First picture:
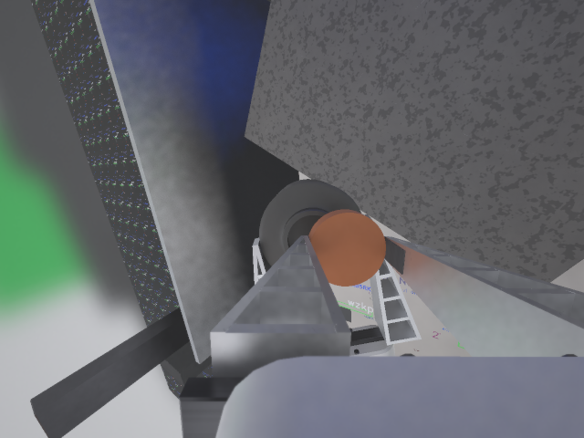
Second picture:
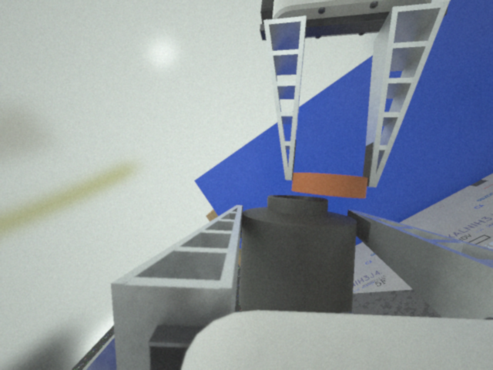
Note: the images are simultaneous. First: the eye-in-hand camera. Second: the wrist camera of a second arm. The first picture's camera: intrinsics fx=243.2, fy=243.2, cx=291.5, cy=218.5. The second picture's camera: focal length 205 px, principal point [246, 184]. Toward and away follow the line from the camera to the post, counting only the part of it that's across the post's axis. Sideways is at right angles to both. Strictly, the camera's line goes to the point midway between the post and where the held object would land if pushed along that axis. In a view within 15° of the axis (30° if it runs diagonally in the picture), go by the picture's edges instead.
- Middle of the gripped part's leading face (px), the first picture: [342, 244]
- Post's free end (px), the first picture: [313, 240]
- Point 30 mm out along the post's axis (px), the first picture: [315, 253]
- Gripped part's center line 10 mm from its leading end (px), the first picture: [345, 248]
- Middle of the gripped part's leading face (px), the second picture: [326, 194]
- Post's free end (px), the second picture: [296, 197]
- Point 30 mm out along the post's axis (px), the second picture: [298, 160]
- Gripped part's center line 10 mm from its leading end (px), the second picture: [327, 181]
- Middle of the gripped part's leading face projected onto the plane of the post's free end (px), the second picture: [326, 198]
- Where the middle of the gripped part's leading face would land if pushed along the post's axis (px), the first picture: [342, 242]
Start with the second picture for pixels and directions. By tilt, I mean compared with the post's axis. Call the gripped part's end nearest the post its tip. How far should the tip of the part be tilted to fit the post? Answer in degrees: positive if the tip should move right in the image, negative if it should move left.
+3°
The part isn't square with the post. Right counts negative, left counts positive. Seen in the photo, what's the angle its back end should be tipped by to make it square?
3°
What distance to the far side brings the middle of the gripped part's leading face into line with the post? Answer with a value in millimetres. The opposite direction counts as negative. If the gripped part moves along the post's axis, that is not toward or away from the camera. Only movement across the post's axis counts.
0.1
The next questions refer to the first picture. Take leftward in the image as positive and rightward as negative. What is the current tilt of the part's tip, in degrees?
2°
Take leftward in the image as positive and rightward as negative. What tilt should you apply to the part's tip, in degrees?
-2°
